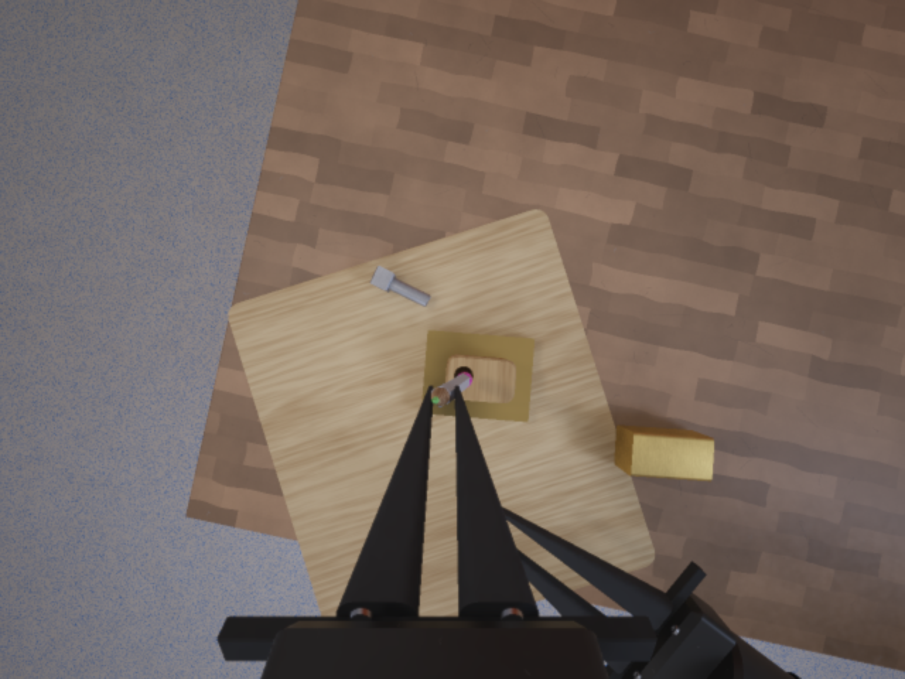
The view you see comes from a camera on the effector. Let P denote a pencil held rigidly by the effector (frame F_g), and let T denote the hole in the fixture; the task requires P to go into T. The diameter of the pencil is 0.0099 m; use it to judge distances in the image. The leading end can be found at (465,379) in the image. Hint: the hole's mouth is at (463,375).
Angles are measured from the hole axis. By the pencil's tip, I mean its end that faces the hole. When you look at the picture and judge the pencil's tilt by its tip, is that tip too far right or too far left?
The tip is too far right.

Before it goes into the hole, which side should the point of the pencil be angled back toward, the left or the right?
It should be angled back toward the left.

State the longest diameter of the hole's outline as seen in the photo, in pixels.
20

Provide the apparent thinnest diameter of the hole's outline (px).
19

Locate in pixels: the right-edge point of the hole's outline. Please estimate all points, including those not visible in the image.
(473,375)

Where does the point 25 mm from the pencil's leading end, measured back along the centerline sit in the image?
(460,383)

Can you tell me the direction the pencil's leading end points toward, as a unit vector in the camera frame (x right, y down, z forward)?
[0.15, 0.01, 0.99]

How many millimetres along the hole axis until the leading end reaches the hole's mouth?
Hard to tell when looking along the axis: about 15 to 47 mm. A look from the side would help.

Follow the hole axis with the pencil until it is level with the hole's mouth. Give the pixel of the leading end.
(464,376)
